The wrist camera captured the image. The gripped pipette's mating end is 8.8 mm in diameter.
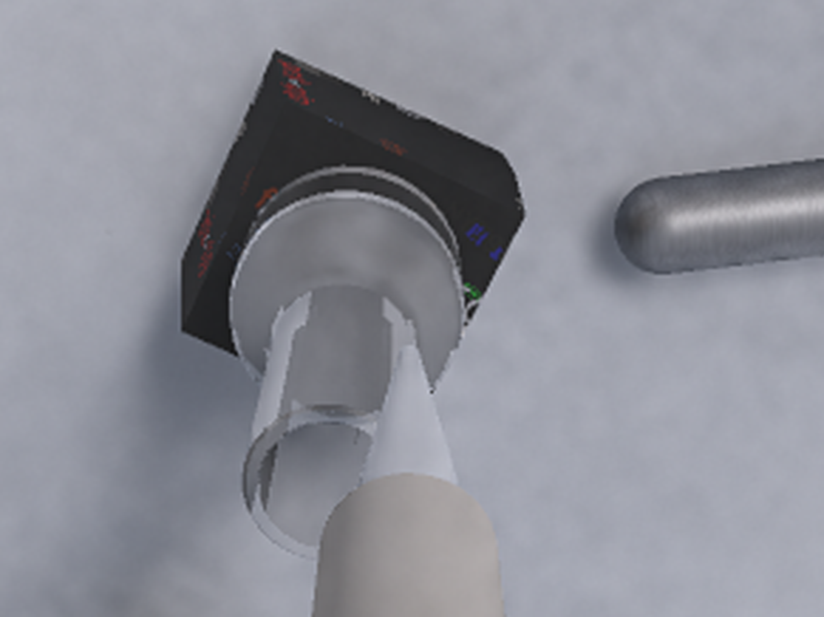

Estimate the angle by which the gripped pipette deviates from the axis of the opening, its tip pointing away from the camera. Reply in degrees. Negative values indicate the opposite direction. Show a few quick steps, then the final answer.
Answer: Tip at [409, 354]
30 mm back along its center line: [408, 500]
If it were straight, that would be at [409, 499]
The difference has a component of 1.4 px away from the camera
At about 12.88 px/mm, that's 1.4 / 12.88 = 0.1 mm
Its tail end leans asin(0.1 / 30) = 0° that way
Answer: 0

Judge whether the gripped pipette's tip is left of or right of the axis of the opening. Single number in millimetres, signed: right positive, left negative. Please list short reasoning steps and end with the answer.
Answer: Tip at [409, 354], opening at [328, 486]
Gap along the axis ≈ 9.9 mm
Pushed straight in, it lands at [409, 318]
Its miss has a component of 70.3 px right
Scale that way ≈ 10.55 px/mm
Offset = 70.3 / 10.55 = 6.7 mm
Answer: 6.7

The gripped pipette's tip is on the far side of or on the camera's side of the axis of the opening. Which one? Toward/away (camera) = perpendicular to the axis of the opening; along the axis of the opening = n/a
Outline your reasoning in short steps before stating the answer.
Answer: Tip at [409, 354], opening at [328, 486]
Gap along the axis ≈ 9.9 mm
Pushed straight in, it lands at [409, 318]
Its miss has a component of 172.4 px towards the camera
Scale that way ≈ 9.81 px/mm
Offset = 172.4 / 9.81 = 17.6 mm
Answer: Camera's side
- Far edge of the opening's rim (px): [325, 548]
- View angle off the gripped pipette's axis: 20 deg
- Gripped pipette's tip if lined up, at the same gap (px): [323, 531]
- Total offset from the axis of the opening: 18.8 mm
